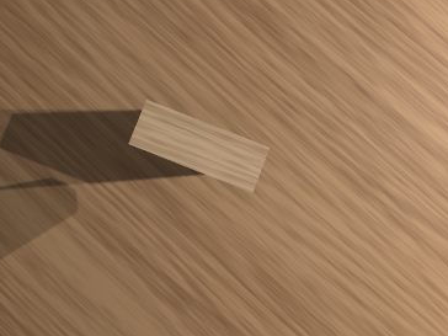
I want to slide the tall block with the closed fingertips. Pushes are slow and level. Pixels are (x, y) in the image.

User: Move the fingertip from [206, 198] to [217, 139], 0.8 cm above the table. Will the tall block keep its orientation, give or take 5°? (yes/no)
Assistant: no
